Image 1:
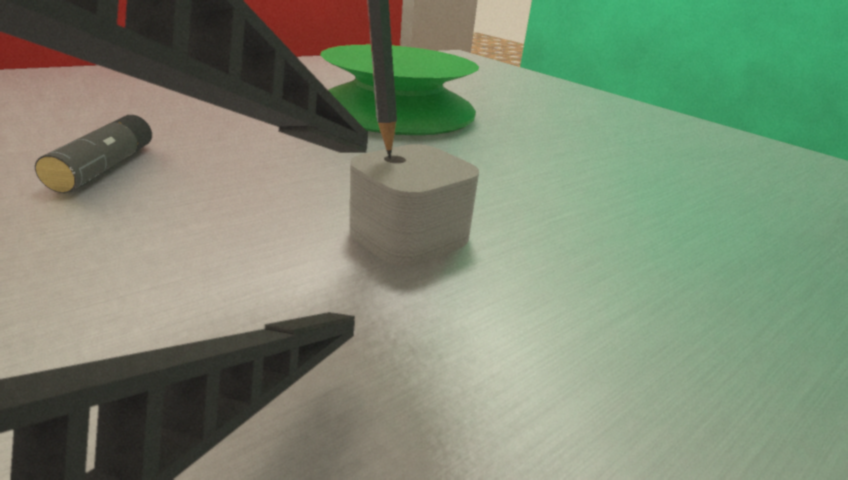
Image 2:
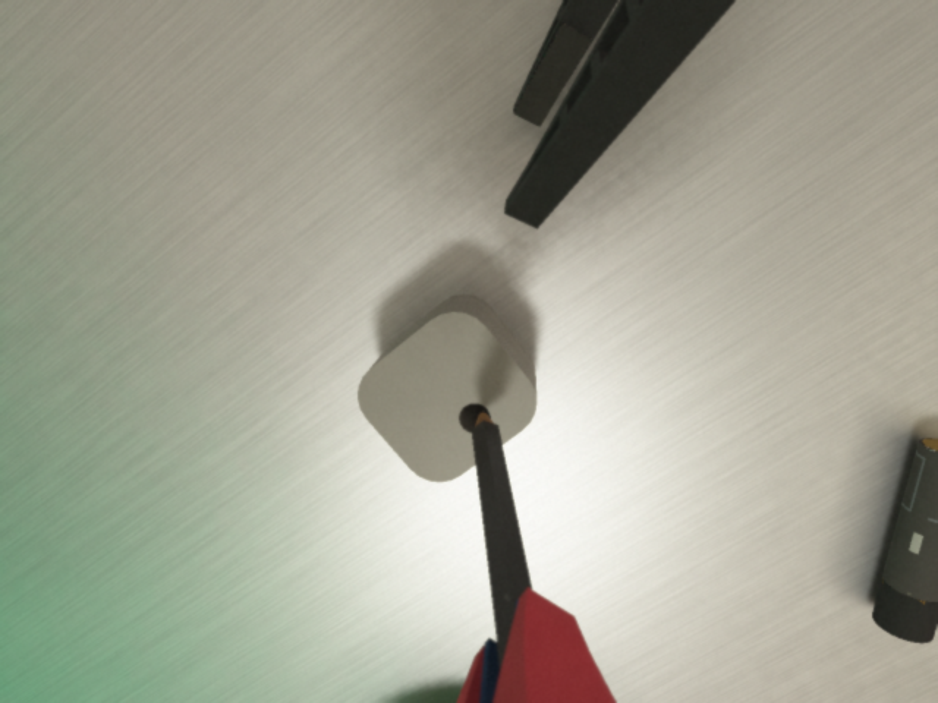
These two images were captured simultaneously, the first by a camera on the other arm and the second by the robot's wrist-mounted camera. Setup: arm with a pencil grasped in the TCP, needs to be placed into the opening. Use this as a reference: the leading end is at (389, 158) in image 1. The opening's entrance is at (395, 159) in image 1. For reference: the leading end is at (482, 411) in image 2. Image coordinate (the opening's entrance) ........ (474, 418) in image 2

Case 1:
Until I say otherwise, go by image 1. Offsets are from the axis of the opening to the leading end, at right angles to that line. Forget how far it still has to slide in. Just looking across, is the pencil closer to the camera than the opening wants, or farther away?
closer
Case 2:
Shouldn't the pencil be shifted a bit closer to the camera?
No
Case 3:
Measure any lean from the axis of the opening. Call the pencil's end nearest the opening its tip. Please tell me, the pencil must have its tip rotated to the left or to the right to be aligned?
To the left.
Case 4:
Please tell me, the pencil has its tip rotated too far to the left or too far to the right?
Too far to the right.
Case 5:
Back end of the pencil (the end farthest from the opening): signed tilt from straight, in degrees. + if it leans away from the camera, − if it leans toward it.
5°
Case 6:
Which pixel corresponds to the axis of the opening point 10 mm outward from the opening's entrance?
(396, 136)
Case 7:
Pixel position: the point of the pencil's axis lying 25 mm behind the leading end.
(385, 96)
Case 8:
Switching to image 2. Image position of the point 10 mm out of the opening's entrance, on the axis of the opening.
(472, 430)
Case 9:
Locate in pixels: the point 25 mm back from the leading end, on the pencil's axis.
(488, 450)
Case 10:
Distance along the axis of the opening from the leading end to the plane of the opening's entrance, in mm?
1.2 mm
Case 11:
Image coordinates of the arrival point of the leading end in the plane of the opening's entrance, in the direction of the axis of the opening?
(482, 409)
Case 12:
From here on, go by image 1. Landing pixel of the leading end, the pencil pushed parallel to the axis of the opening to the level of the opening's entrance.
(389, 161)
